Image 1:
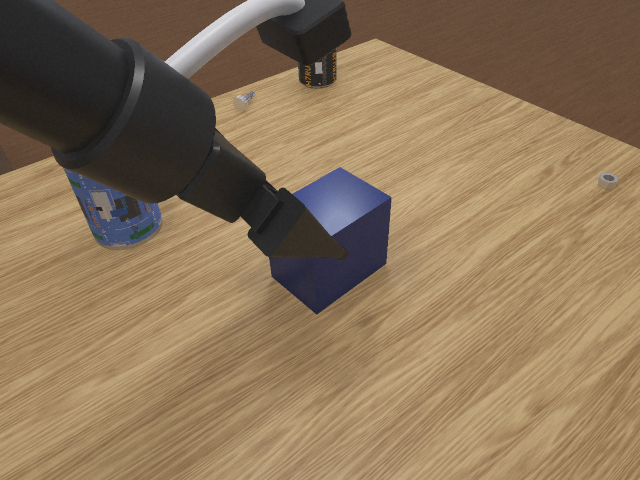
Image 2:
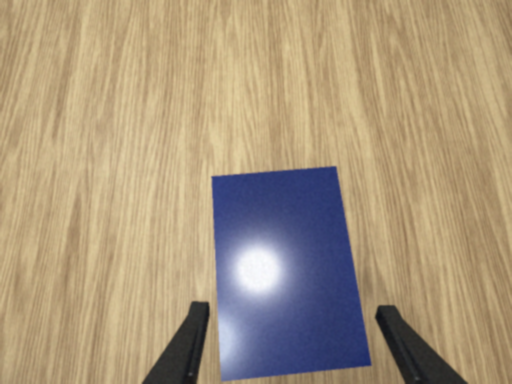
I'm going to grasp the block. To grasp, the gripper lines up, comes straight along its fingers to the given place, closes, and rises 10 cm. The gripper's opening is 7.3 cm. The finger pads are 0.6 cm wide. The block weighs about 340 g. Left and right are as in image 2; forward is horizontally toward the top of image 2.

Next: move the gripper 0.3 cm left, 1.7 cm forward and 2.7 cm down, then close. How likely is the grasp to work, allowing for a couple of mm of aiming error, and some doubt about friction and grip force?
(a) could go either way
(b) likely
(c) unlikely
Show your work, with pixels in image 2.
Open fingertips: [214, 268] and [347, 271]
Their height above the table: 3.9 cm
Way in: clear.
The fingers overlap it by 4.9 cm from their tips.
Width at the pads: 6.1 cm
Once gripped, the pads press on it about 5° from head-on.
Weight: about 340 g
Center of mass: [277, 264]
The pads can hold that.
Answer: b
